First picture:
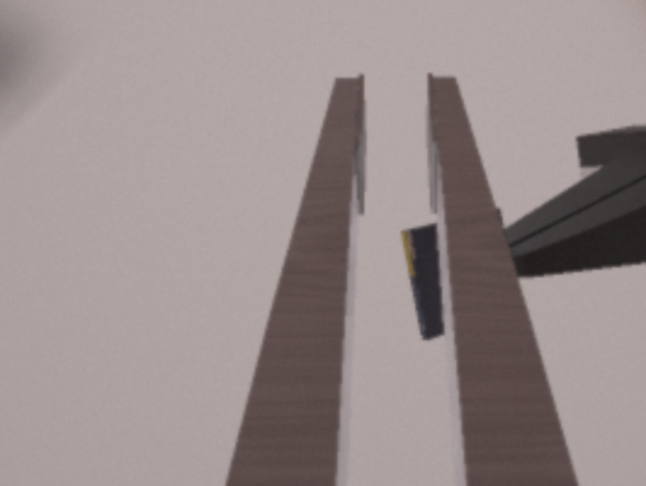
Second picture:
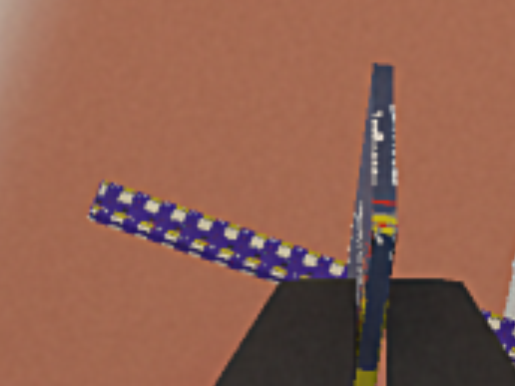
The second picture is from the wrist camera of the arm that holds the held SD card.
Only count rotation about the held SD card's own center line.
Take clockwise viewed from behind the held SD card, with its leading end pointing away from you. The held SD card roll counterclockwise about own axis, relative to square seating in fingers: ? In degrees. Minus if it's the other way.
-7

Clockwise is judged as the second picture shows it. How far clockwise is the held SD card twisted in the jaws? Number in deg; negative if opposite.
7

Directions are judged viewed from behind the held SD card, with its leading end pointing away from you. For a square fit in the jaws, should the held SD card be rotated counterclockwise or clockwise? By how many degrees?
Counterclockwise, 7°

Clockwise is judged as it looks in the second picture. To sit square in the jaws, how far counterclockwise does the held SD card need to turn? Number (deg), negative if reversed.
7

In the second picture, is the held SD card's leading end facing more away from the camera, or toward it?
Away
